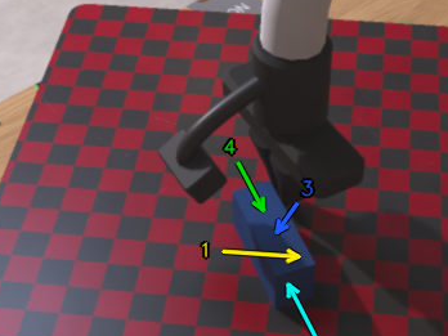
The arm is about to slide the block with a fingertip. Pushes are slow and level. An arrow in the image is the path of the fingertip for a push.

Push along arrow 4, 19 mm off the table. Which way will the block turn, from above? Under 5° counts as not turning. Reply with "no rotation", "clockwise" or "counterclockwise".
no rotation
